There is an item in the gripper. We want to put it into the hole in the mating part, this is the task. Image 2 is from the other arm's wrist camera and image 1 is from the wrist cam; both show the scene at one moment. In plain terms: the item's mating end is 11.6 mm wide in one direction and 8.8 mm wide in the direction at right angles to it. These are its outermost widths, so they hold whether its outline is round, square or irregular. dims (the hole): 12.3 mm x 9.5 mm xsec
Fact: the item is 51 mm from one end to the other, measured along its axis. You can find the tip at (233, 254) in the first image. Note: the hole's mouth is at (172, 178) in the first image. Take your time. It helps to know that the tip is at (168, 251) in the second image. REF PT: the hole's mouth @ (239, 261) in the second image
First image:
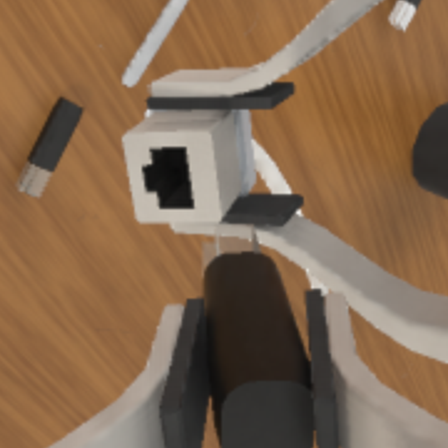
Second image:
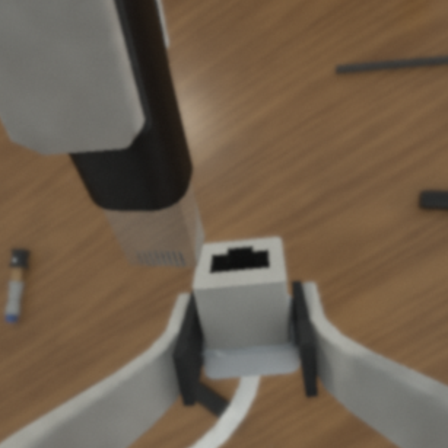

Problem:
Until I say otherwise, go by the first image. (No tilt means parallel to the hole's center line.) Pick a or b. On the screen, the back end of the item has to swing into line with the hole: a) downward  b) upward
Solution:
a

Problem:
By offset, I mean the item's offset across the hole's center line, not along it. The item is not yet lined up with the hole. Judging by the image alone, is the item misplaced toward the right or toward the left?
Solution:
Toward the right

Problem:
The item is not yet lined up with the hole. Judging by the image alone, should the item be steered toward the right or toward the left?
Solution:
Toward the left

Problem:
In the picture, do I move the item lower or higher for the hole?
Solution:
Move it higher in the picture.

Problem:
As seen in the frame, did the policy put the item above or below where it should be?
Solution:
Below

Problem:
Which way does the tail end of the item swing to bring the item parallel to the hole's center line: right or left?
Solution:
left

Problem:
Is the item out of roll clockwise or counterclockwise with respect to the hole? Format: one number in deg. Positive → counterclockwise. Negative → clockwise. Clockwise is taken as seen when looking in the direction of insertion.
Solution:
-8
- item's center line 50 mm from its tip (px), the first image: (267, 420)
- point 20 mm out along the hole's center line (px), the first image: (133, 218)
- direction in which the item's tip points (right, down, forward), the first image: [-0.09, -0.38, 0.92]
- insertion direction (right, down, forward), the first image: [0.24, -0.42, 0.88]
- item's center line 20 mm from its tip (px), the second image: (133, 154)
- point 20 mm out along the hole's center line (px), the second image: (226, 169)
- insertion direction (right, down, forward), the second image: [0.11, 0.83, 0.55]
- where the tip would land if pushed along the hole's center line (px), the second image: (181, 306)
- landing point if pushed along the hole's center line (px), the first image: (248, 229)
